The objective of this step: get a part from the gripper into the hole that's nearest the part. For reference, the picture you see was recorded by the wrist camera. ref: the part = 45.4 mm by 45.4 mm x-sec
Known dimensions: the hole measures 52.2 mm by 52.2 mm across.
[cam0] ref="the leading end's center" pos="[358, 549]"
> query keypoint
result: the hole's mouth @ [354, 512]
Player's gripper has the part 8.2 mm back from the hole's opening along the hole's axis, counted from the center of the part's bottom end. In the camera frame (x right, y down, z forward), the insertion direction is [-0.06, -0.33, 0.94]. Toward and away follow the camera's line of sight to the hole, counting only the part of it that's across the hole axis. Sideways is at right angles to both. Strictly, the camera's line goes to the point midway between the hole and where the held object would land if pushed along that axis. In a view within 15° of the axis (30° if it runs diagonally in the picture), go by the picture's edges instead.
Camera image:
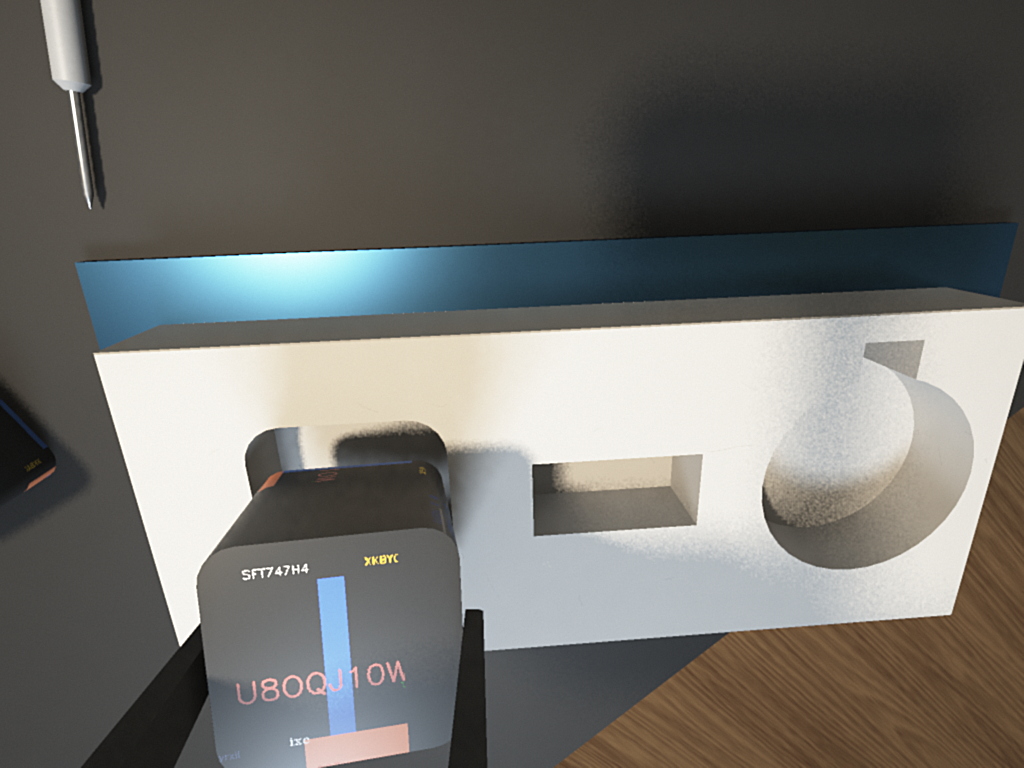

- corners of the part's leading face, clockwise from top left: [257, 472], [441, 458], [449, 618], [274, 641]
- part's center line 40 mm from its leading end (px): [342, 641]
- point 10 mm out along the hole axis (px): [346, 534]
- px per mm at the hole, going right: 3.8
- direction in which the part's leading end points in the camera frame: [-0.19, -0.15, 0.97]
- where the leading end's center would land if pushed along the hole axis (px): [364, 531]
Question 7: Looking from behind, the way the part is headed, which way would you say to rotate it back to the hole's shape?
Counterclockwise.
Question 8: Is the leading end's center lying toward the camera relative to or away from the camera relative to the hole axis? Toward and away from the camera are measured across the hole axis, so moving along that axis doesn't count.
away
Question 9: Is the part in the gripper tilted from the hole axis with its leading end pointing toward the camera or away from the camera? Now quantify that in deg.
away, 12°
